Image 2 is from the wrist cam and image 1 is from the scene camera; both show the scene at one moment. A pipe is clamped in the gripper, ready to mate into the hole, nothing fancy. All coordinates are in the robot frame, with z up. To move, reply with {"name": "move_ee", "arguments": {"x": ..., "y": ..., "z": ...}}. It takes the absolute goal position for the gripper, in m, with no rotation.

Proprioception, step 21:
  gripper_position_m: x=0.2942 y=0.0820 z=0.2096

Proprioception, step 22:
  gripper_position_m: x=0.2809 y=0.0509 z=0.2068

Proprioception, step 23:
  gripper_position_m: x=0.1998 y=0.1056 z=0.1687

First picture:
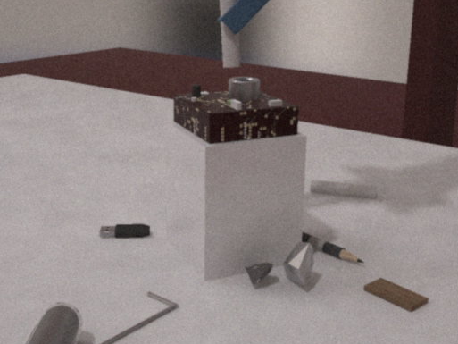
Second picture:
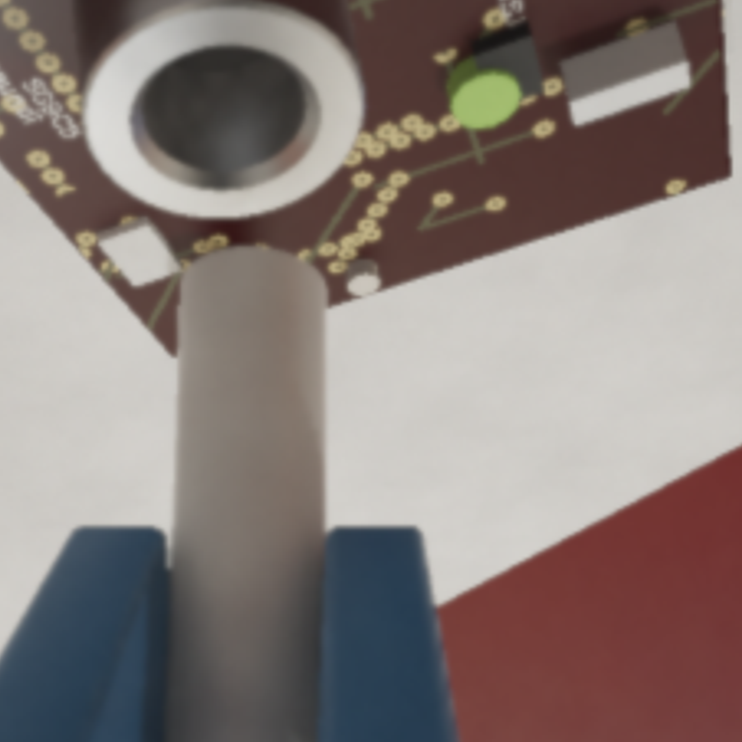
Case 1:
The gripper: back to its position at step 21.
{"name": "move_ee", "arguments": {"x": 0.2942, "y": 0.0820, "z": 0.2096}}
